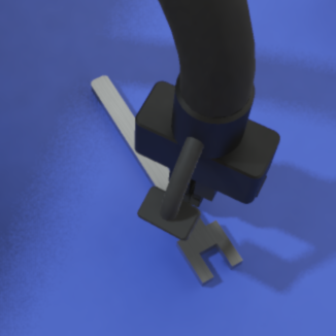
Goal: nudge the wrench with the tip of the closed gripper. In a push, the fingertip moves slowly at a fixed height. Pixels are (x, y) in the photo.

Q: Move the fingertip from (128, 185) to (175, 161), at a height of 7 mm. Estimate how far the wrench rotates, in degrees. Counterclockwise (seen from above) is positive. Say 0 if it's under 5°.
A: -23
